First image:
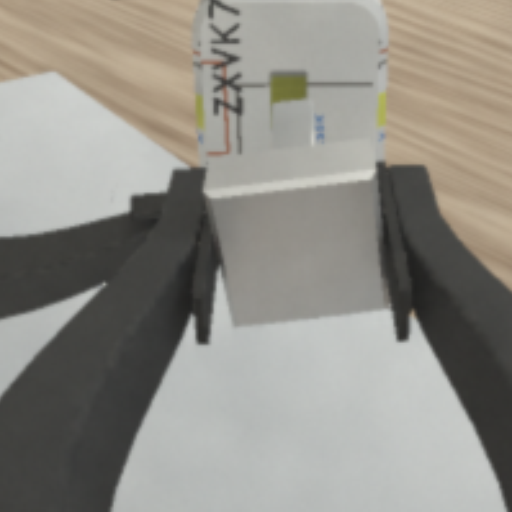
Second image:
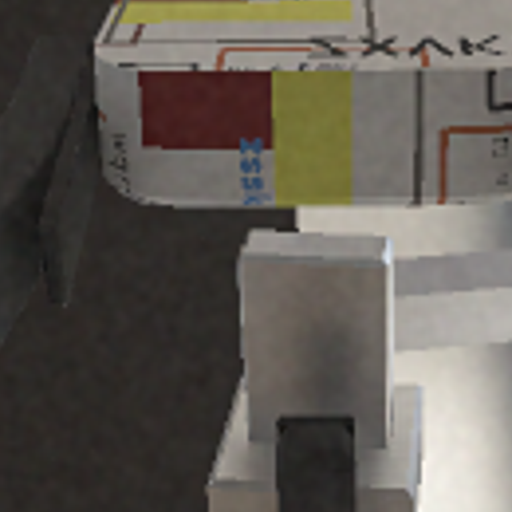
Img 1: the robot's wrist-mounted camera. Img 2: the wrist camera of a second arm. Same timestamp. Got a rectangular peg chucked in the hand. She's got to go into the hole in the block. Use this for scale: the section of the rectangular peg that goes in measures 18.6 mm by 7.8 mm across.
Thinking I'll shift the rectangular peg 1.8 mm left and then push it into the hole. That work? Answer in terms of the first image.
No. Twist the rectangular peg 7° clockwise, as seen from its back end. Then make that move, and slide it straight in.
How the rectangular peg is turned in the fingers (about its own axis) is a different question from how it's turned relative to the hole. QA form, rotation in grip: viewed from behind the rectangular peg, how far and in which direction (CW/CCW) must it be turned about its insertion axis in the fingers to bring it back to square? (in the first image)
7° CW
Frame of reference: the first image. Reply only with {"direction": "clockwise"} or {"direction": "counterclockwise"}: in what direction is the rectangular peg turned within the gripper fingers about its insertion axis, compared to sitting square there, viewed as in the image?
{"direction": "counterclockwise"}
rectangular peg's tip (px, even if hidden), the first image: (297, 142)
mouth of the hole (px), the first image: (289, 112)
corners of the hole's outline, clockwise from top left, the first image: (269, 71), (307, 70), (308, 152), (271, 152)
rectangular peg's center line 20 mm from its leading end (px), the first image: (299, 191)
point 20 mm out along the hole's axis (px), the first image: (288, 154)
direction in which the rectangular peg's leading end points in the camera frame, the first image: [-0.08, -0.45, 0.89]
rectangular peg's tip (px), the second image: (316, 244)
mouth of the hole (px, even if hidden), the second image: (314, 140)
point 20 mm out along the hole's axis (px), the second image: (317, 289)
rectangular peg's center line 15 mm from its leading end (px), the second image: (318, 347)
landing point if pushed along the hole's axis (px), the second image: (314, 135)
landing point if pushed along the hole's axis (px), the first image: (297, 112)
